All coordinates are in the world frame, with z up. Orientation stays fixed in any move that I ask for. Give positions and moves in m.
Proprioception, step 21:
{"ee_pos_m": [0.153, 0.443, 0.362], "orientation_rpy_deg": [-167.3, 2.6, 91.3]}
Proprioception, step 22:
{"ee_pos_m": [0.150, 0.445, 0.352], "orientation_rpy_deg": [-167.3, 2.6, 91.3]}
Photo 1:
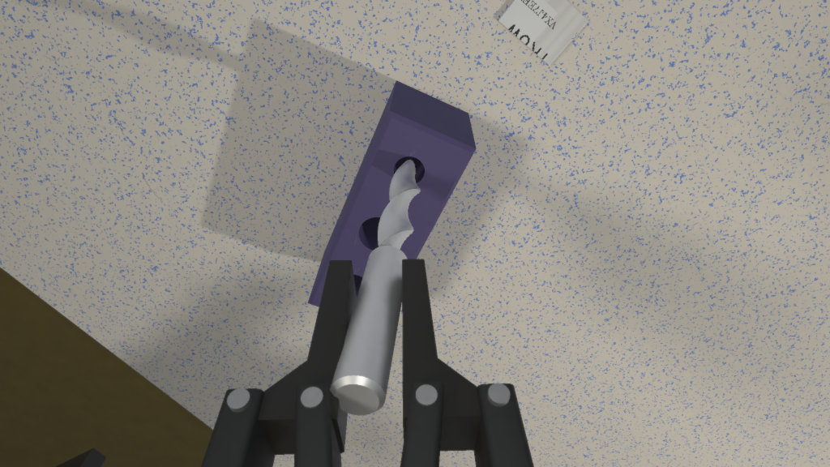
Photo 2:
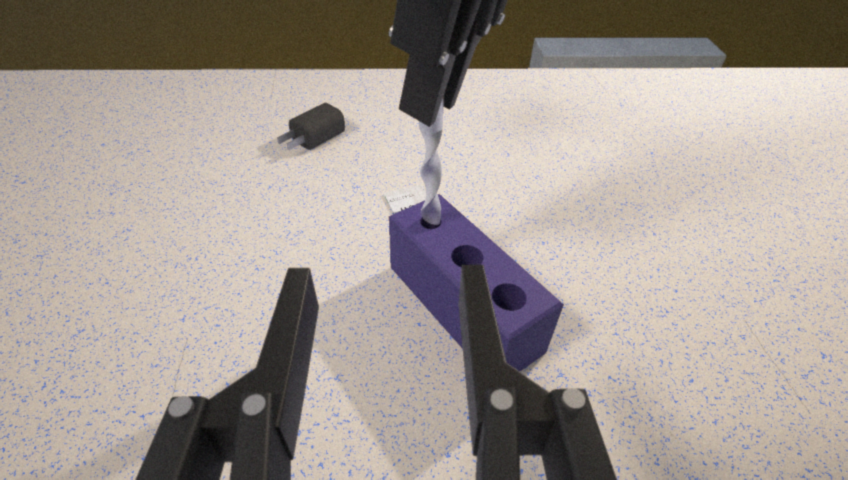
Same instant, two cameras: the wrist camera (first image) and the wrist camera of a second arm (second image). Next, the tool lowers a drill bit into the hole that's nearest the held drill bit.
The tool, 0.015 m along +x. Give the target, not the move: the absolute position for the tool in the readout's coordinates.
[0.165, 0.445, 0.352]
